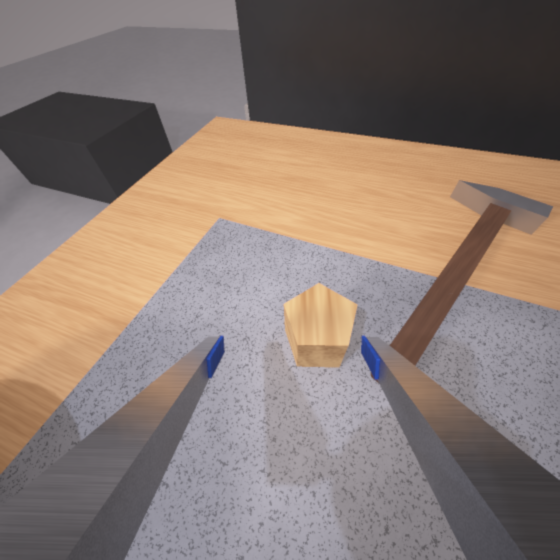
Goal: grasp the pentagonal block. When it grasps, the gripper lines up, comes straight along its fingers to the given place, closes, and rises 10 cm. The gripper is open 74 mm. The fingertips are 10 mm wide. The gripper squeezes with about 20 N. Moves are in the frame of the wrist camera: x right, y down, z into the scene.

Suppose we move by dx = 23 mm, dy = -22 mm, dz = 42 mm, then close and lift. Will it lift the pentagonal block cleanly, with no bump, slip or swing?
No

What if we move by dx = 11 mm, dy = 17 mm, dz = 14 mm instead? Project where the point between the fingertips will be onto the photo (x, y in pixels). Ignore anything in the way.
(309, 366)

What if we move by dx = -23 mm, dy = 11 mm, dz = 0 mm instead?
(249, 364)

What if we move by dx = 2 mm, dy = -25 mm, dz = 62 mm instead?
(290, 292)

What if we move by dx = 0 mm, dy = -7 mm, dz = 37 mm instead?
(289, 320)
